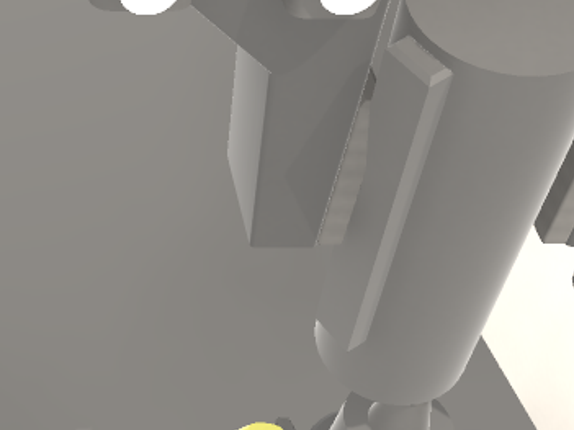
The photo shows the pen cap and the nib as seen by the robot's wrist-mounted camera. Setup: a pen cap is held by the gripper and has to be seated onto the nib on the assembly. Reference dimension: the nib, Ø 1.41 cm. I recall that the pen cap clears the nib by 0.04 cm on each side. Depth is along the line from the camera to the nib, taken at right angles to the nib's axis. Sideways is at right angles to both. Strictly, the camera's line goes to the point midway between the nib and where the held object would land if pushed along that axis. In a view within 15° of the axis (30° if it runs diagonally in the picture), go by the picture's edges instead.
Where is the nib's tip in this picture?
(412, 391)

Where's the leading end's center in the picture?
(389, 340)

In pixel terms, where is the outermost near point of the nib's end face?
(406, 404)

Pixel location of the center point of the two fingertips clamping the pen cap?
(421, 197)

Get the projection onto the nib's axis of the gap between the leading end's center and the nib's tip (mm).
3.7

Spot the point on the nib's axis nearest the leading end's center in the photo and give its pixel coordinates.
(420, 371)

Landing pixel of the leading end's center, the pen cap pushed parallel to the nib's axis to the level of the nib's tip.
(381, 360)

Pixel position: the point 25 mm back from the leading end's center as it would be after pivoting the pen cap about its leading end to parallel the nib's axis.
(452, 184)

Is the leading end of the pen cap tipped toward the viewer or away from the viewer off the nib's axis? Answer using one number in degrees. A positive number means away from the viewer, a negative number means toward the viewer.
11

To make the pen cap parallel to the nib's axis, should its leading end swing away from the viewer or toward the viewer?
Toward

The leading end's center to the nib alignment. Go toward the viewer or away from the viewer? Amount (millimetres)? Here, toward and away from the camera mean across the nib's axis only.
2.6 mm toward

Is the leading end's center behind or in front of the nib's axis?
Behind

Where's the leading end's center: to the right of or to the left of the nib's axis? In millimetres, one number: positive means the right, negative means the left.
-4.3

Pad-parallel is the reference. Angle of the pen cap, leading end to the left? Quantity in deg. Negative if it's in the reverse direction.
-6

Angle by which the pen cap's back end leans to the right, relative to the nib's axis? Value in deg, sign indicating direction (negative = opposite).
-1
